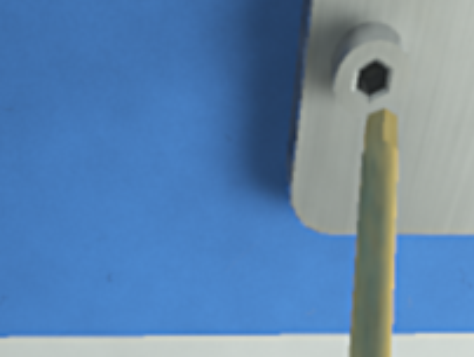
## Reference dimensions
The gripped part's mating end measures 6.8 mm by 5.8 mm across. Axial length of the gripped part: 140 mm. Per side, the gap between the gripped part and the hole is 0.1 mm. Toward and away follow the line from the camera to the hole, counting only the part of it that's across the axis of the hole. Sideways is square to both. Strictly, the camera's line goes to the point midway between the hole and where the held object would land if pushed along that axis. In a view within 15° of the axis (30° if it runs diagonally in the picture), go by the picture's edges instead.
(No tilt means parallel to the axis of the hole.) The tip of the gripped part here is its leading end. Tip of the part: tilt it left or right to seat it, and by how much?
Left by 11°

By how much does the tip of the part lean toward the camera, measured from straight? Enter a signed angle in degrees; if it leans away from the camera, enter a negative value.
4°

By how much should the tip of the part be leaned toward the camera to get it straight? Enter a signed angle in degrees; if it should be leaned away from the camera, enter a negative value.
-4°

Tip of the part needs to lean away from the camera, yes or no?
Yes

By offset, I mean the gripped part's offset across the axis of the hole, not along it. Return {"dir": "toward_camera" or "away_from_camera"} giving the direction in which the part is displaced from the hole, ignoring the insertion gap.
{"dir": "away_from_camera"}

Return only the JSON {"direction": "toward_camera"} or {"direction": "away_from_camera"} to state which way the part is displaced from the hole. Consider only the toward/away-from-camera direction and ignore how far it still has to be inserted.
{"direction": "away_from_camera"}
